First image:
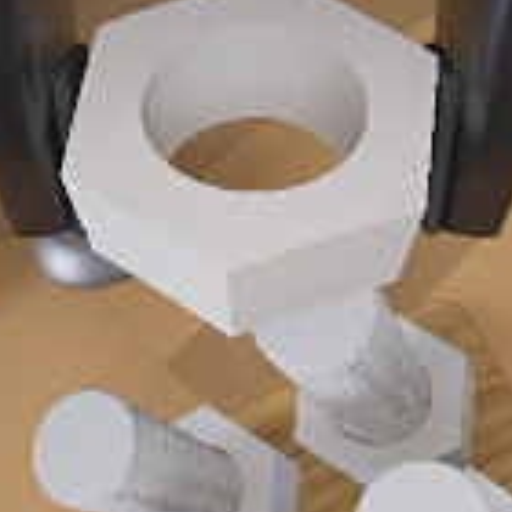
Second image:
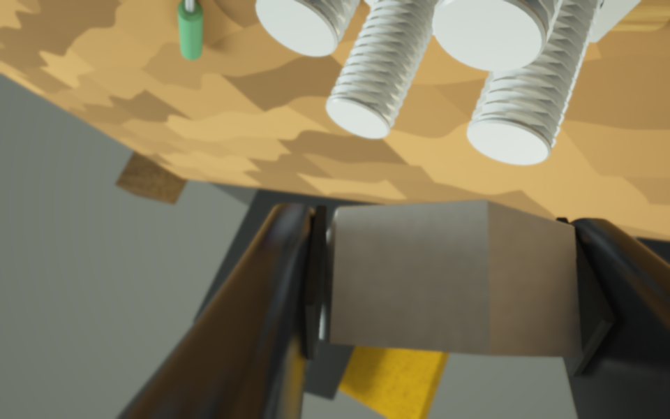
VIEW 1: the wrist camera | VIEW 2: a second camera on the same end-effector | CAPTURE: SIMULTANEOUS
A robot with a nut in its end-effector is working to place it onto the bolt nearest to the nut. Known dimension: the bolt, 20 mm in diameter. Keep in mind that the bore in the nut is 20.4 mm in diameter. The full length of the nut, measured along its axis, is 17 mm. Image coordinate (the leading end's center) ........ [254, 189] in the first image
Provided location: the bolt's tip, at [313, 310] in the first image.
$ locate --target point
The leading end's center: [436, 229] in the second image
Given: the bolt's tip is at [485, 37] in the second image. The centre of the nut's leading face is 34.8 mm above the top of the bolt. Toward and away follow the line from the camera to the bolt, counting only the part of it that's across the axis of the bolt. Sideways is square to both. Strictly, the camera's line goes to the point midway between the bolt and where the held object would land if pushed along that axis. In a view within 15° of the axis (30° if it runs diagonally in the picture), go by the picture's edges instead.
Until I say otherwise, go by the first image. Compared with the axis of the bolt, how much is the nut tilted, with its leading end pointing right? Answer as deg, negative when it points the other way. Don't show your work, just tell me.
-16
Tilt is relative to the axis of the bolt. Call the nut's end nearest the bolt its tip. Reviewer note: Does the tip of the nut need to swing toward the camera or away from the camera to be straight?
The tip needs to swing 12° toward the camera.
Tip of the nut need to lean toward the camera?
Yes
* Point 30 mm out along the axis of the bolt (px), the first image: [237, 217]
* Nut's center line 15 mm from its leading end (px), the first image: [254, 115]
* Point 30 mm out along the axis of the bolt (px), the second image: [423, 192]
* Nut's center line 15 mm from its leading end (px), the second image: [436, 332]
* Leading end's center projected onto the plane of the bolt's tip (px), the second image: [508, 42]
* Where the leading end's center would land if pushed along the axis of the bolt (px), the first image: [339, 304]
